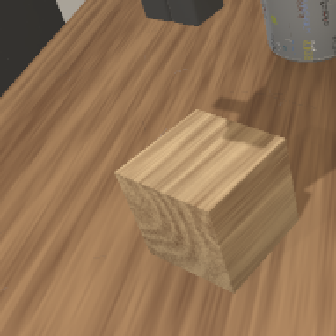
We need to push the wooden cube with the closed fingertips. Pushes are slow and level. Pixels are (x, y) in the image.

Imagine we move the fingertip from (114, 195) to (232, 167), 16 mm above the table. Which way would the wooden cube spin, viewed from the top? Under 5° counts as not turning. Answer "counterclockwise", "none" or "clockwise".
clockwise
